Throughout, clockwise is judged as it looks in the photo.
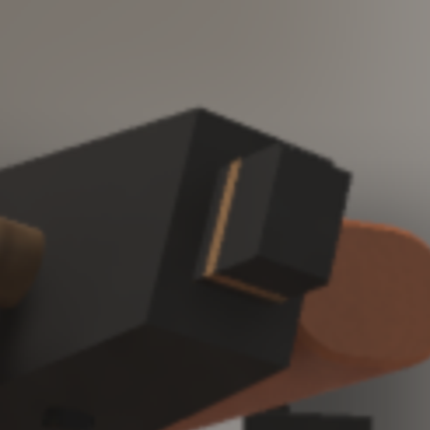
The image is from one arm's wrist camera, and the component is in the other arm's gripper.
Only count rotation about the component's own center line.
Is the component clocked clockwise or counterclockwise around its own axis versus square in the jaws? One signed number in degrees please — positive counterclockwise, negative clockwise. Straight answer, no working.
-13
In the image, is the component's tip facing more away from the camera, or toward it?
toward
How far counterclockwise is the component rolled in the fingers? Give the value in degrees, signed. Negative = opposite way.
-13
